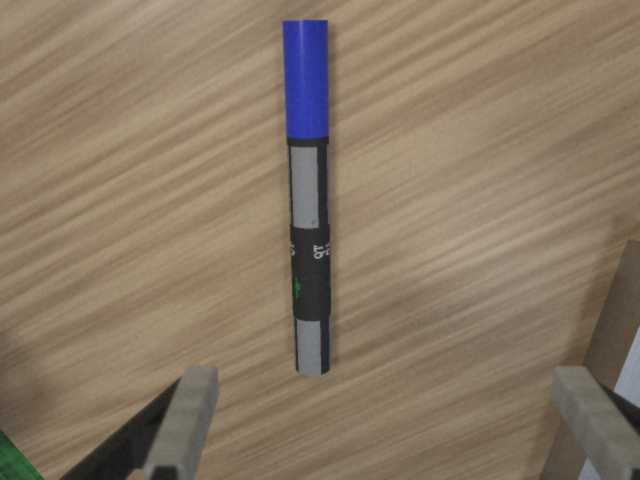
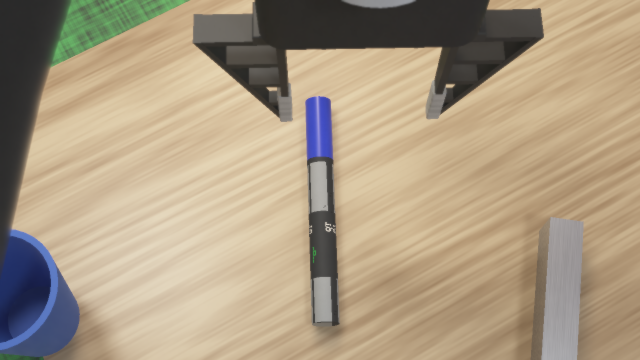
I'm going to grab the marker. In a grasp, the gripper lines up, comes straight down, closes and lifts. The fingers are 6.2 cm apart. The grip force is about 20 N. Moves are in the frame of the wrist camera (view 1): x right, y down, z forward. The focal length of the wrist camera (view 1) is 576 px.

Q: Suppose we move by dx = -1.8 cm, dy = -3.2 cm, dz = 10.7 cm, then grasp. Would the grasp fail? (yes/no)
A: yes

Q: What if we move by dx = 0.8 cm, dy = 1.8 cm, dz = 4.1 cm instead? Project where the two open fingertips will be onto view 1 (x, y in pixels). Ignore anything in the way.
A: (278, 411) and (519, 412)

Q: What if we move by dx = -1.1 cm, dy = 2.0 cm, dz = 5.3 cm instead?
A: (213, 404) and (436, 405)

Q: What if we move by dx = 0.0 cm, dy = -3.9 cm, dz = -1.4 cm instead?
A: (203, 163) and (586, 163)

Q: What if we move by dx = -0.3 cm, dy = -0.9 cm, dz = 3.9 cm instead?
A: (233, 309) and (476, 309)

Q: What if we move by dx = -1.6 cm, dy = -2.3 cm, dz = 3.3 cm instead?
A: (177, 254) and (430, 254)

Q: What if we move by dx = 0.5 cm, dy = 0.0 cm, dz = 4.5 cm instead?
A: (266, 338) and (500, 339)
